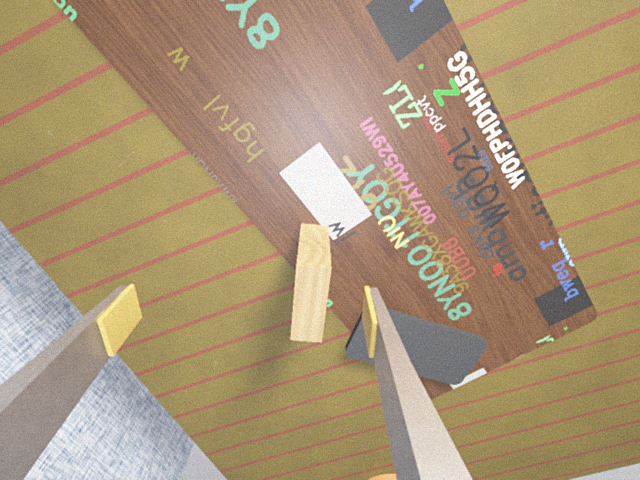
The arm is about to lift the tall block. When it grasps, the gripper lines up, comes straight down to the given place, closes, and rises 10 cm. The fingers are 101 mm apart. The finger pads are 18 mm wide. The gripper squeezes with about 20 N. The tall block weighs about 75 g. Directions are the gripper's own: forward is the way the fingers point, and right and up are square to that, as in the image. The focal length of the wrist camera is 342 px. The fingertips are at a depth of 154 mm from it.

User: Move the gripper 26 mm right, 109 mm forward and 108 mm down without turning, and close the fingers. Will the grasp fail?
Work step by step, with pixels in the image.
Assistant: Open fingertips: (254, 330) and (369, 331)
Their height above the table: 47 mm
Way in: clear.
Between the pads: nothing. They close 5 mm to the side of it.
Answer: Yes.
